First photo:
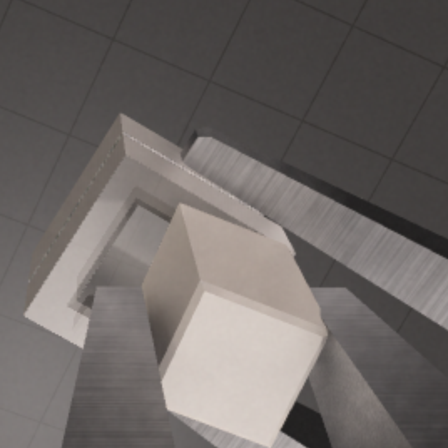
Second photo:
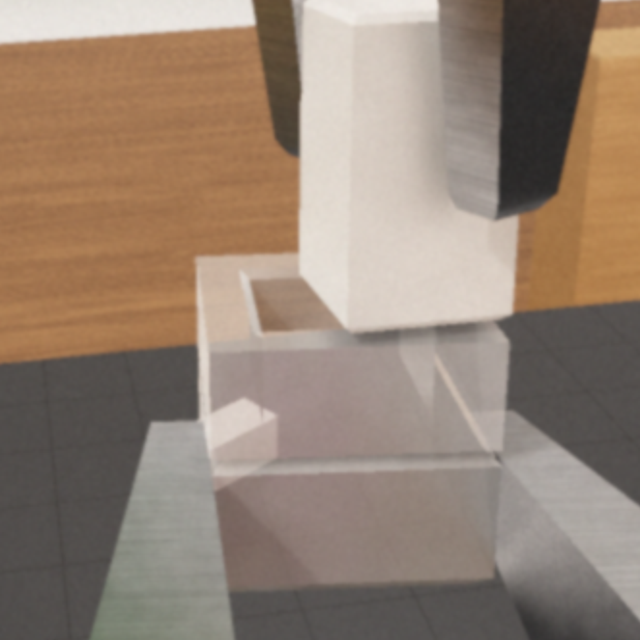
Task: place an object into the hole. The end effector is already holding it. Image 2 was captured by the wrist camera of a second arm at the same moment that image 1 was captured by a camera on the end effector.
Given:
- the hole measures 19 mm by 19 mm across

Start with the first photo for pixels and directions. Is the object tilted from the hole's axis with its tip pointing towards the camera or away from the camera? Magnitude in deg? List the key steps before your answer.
If it were straight, the object would be seen about 23° from end-on
It's seen about 23° from end-on
Its back end leans 23 - 23 = 0°
So: 0°
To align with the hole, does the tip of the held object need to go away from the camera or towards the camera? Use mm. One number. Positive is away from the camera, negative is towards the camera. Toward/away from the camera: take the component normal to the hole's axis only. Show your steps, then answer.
The first photo: tip at [208, 272], hole at [158, 285]
The second photo: tip at [400, 299], hole at [336, 295]
Let g be the gap along the axis, d the offset away from the first photo's camera, and s the offset to the right in the first photo
s ≈ 8.2 mm
In the first photo it looks -0.7 mm out along the axis: 0.39 g + 0.92 d - 0.06 s = -0.7
In the second photo it looks -0.4 mm out along the axis: 0.94 g - 0.28 d - 0.21 s = -0.4
Solving: g = 1.2 mm, d = -0.7 mm
So: 0.7
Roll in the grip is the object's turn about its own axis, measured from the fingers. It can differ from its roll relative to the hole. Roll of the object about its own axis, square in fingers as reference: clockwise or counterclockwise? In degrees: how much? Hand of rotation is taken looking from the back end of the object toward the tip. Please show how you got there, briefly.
Across its tip, its midline runs from [160, 253] to [256, 290]
Square in the fingers, that would run from [156, 272] to [260, 272]
So it's rolled about 22° clockwise
So: 22° clockwise
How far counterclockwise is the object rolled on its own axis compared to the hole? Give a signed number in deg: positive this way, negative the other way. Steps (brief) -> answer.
Across its tip, its midline runs from [160, 253] to [256, 290]
Matched to the hole, that would run from [164, 247] to [252, 297]
So it's rolled about 9° counterclockwise
So: 9
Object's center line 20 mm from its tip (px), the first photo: [224, 325]
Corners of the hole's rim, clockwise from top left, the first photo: [138, 207], [240, 266], [176, 359], [76, 303]
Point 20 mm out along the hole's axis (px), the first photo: [167, 339]
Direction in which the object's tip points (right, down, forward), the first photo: [0.02, -0.28, 0.96]
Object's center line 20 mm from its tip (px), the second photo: [406, 125]
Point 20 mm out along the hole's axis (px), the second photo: [339, 127]
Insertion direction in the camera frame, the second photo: [0.03, 0.95, 0.32]
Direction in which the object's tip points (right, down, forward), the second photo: [0.03, 0.95, 0.32]
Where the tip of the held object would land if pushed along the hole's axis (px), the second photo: [399, 309]
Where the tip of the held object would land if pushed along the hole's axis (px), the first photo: [207, 269]
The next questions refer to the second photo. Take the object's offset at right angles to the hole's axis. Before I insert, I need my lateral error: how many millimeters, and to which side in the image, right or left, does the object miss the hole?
7.2 mm, right
